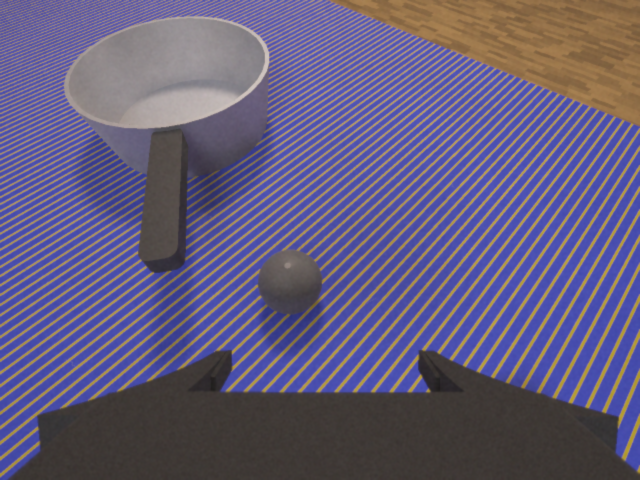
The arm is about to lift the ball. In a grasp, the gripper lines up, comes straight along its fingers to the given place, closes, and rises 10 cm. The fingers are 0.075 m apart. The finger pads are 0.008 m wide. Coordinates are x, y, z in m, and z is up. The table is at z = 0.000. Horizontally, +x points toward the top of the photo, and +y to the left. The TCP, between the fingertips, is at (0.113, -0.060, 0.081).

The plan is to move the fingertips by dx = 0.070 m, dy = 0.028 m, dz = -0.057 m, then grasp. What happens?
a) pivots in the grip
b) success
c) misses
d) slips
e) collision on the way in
b
